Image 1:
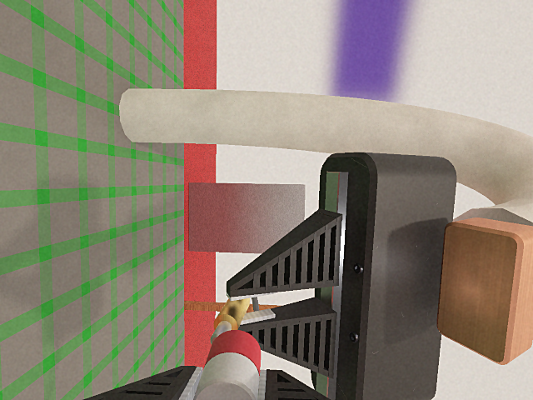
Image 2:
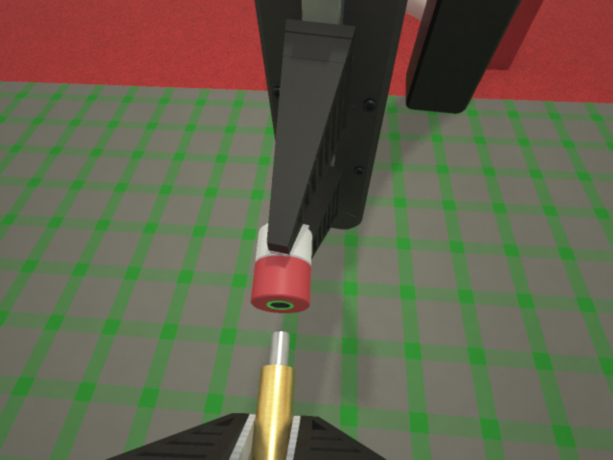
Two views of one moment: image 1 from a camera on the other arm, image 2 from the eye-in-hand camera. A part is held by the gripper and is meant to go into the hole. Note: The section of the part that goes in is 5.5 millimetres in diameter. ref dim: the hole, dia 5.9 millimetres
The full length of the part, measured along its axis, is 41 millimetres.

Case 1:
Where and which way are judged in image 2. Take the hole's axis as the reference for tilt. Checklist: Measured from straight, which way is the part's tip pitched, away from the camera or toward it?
The tip is pitched 8° away from the camera.
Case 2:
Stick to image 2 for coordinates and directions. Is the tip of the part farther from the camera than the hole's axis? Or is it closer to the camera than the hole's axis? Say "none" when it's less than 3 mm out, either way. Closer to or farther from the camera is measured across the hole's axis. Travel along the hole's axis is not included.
Farther
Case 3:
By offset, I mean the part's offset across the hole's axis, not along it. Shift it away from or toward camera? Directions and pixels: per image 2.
Toward
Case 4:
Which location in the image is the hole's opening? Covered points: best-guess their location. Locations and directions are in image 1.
[235, 353]
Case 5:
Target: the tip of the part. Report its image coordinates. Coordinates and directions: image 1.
[216, 342]
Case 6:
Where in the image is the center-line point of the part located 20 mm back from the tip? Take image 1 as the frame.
[231, 315]
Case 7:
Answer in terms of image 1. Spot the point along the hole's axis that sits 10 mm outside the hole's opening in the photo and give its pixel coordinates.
[238, 336]
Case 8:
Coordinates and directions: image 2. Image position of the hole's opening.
[280, 305]
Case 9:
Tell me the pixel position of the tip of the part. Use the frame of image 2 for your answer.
[281, 332]
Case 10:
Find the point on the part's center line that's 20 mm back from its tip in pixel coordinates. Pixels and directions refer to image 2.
[275, 405]
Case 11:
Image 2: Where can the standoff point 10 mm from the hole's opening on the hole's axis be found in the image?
[277, 340]
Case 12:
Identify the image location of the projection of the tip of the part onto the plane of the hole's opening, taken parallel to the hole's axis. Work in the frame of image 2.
[282, 312]
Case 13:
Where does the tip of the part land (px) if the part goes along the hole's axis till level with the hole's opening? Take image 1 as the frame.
[213, 352]
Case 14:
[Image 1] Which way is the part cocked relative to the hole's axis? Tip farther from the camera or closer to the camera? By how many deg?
2 degrees farther
